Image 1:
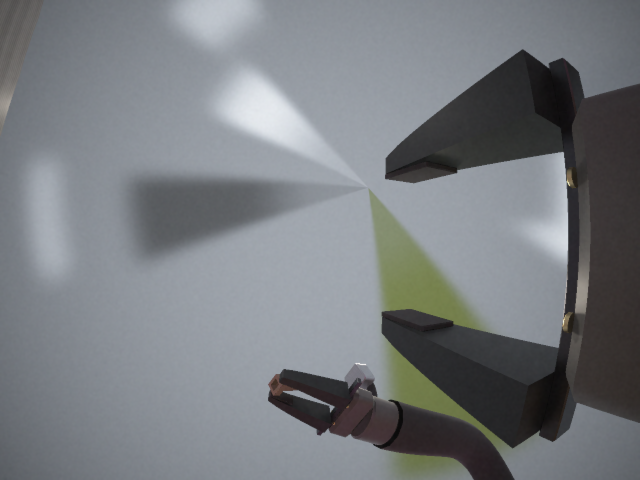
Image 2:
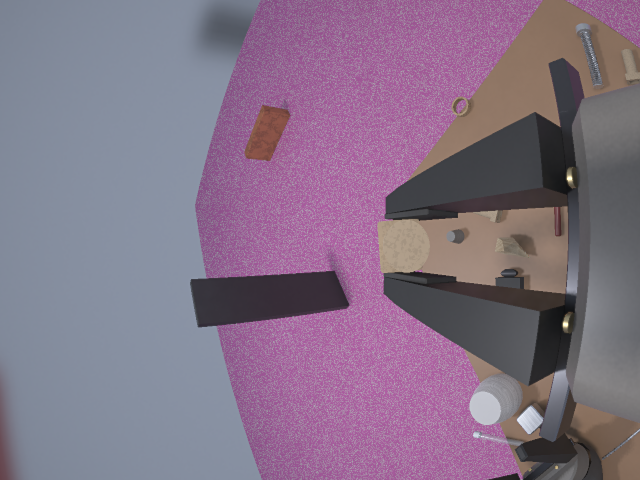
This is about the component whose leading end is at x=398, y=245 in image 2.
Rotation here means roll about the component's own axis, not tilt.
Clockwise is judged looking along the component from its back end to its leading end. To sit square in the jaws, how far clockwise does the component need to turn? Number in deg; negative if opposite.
6
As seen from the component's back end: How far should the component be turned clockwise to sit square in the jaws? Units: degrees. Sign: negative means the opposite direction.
6
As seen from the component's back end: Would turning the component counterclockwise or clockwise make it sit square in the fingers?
clockwise
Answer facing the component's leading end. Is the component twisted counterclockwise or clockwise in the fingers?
clockwise
